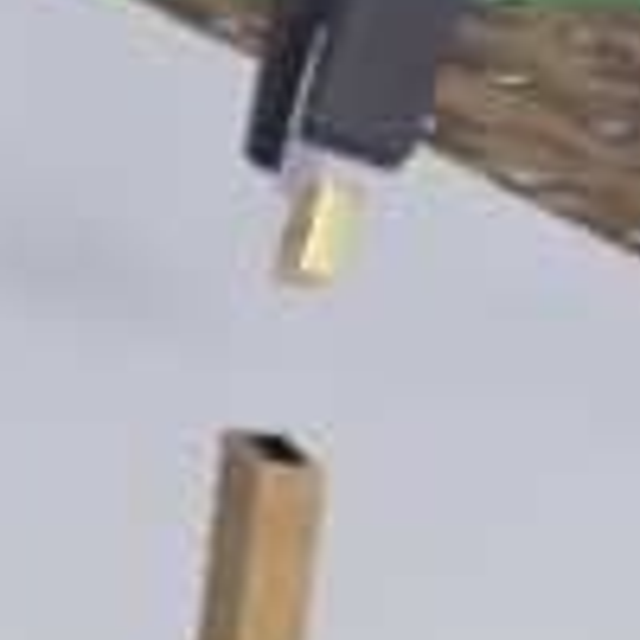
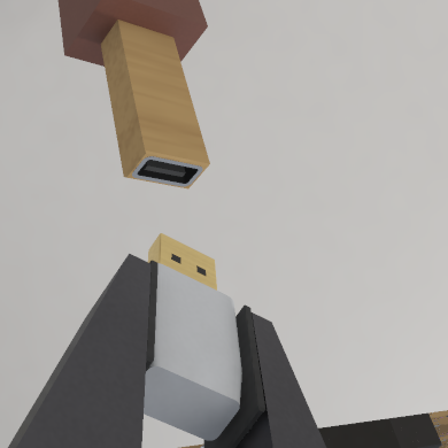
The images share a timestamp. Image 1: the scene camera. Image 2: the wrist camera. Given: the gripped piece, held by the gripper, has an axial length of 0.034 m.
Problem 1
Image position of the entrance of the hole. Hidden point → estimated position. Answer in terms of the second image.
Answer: [168, 171]
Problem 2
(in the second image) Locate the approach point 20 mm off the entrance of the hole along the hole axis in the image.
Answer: [187, 256]
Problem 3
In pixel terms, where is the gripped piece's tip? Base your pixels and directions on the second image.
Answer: [181, 254]
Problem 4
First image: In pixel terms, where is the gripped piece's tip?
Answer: [301, 280]
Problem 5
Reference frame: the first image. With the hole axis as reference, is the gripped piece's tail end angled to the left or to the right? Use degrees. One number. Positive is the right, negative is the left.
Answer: +7
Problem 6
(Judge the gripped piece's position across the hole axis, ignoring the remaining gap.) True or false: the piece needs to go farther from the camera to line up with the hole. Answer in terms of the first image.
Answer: False
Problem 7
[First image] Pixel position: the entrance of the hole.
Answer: [274, 448]
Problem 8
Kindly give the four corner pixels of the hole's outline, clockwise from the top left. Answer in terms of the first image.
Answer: [240, 433], [279, 435], [308, 464], [268, 462]
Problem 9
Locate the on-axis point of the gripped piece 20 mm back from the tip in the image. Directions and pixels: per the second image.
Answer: [182, 331]
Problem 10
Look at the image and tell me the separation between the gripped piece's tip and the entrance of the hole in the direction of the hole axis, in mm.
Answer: 21
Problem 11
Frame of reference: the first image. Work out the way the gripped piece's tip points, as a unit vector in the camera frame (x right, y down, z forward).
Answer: [-0.26, 0.88, -0.39]
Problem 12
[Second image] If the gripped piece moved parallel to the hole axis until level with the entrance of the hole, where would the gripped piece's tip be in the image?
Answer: [161, 164]
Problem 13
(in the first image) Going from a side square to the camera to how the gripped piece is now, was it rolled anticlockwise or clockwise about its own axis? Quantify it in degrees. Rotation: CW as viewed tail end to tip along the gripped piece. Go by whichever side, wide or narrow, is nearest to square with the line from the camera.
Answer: Unclear from this view: probably between 5° anticlockwise and 37° anticlockwise. I'd look again from closer, or from another side.
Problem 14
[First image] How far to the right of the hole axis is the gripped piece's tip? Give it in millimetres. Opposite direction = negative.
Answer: +1
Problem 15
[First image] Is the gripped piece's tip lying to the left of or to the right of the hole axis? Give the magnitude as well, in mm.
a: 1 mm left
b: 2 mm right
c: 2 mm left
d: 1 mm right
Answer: d
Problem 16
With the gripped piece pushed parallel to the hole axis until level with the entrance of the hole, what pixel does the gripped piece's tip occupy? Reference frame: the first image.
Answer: [281, 443]
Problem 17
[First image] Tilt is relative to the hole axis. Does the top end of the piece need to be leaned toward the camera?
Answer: Yes
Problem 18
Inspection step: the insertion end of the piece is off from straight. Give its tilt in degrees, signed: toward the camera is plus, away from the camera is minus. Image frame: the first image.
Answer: 26°
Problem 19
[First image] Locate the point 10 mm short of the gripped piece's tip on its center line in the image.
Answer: [319, 206]
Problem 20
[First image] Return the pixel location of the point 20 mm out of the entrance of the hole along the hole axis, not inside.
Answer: [292, 294]
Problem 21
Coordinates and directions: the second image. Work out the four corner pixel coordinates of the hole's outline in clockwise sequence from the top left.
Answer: [148, 158], [199, 169], [186, 184], [135, 174]
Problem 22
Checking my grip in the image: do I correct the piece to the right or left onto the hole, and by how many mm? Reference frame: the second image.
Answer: Right, 1 mm
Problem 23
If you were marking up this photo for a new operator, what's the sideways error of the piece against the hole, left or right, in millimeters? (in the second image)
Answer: Left, 1 mm
